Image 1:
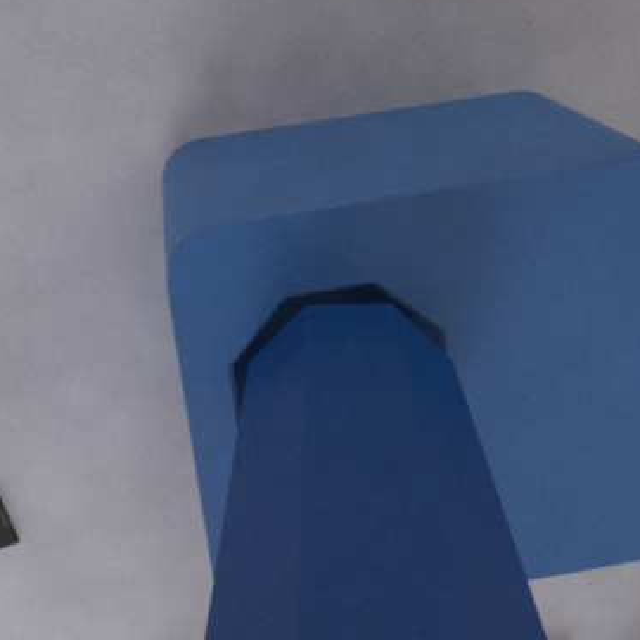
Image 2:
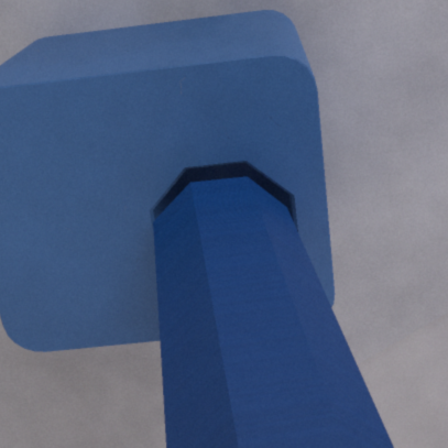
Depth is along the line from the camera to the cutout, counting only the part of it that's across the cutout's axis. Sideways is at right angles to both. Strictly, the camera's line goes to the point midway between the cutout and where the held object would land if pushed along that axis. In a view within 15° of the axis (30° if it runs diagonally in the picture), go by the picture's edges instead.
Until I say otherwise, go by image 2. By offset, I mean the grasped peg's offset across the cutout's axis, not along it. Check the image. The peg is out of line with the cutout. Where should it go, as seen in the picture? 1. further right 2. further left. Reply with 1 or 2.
1

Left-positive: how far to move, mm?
-0.9 mm

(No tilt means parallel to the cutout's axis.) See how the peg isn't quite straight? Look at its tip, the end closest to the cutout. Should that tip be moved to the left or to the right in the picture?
Right

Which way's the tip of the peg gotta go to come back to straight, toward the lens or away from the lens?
Away

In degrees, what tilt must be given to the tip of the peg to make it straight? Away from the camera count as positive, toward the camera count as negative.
+2°
